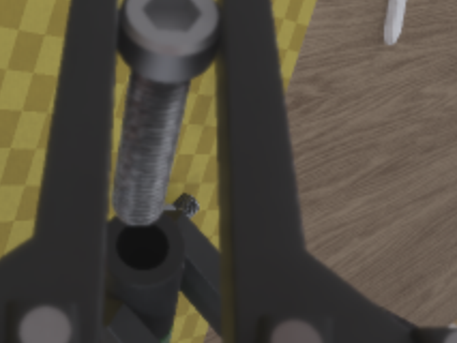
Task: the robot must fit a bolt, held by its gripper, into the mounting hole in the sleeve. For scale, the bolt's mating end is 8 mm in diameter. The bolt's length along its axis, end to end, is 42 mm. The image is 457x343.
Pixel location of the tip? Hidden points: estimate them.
(136,204)

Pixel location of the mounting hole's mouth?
(142,245)

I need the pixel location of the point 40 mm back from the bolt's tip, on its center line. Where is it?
(169,24)

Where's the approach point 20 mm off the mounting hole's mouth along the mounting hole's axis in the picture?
(148,186)

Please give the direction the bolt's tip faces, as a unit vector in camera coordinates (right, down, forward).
[-0.06, 0.65, 0.75]

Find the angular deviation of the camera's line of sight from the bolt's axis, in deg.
33°

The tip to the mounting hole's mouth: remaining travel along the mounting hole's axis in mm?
17 mm

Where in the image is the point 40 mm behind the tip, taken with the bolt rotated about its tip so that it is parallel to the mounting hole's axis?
(150,42)

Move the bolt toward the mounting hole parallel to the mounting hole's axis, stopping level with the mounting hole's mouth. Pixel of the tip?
(132,253)

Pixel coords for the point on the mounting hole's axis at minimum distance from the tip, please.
(147,196)

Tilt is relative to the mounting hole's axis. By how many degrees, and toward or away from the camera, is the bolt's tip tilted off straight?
4 degrees, toward the camera.

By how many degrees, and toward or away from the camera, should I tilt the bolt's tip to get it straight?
4 degrees, away from the camera.

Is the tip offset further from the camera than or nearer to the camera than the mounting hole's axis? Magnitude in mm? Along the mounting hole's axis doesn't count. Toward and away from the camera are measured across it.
Nearer, 1 mm

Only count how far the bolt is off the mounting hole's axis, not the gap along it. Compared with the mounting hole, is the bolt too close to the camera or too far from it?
Too close

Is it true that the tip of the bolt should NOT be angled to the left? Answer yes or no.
yes

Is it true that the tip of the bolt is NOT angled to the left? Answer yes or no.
no
